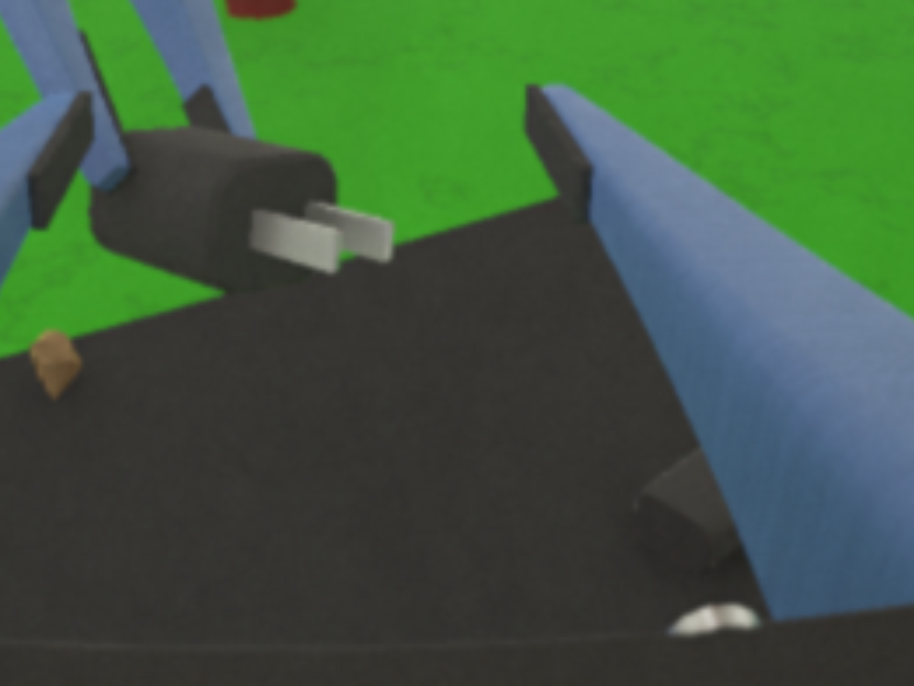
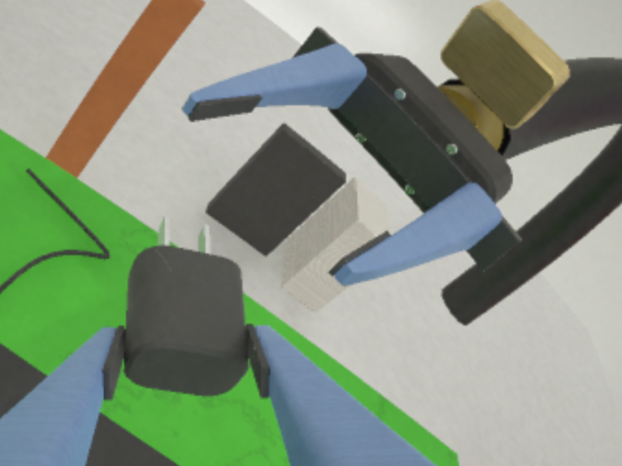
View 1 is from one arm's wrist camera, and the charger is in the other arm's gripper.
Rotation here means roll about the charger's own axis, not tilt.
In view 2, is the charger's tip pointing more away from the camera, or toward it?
Away

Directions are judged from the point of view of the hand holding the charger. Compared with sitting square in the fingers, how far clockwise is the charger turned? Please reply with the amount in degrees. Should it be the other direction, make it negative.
19

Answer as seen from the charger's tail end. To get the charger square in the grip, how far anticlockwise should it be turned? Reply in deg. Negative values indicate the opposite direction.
19

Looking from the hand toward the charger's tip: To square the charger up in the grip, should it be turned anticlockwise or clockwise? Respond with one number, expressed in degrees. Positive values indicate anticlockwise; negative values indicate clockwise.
19
